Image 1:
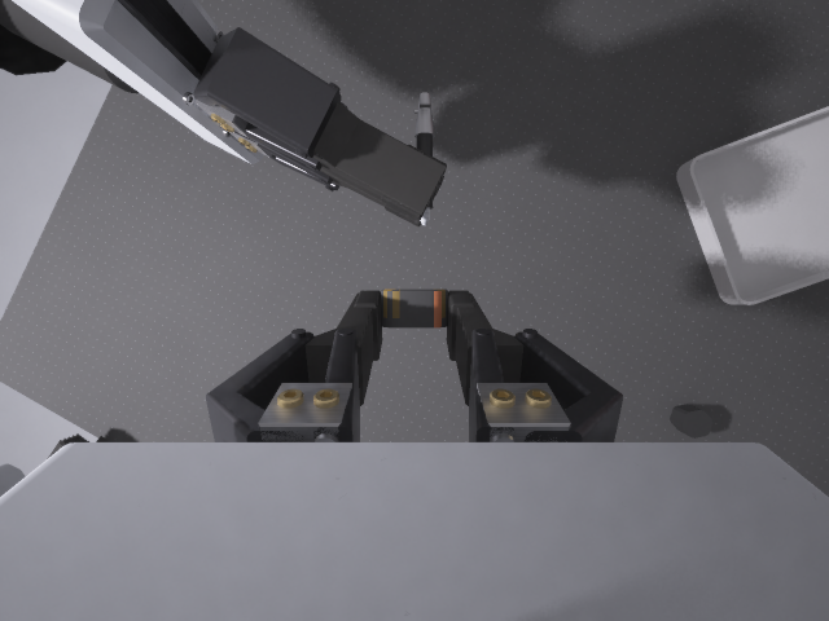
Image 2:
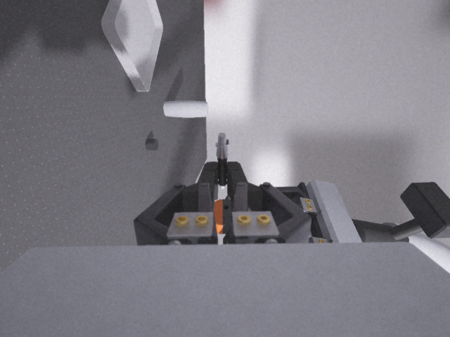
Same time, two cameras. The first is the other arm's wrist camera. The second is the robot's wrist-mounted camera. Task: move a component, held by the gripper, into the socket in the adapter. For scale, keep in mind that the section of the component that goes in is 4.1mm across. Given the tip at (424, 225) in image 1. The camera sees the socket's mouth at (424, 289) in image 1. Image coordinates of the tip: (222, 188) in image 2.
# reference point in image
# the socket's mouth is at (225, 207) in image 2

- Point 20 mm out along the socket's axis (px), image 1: (424, 244)
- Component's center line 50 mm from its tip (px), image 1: (424, 112)
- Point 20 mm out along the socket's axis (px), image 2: (226, 194)
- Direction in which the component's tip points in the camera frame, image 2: [0.00, 0.69, 0.72]
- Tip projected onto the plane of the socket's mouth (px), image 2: (222, 207)
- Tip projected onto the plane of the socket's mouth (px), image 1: (424, 289)
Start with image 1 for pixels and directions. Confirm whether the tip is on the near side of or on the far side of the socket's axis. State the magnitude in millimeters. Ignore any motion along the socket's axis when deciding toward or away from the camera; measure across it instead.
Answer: Far side, 3.0 mm
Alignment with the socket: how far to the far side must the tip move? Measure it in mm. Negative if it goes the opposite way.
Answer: -3.0
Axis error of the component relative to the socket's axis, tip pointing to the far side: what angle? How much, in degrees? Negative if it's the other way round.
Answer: 0
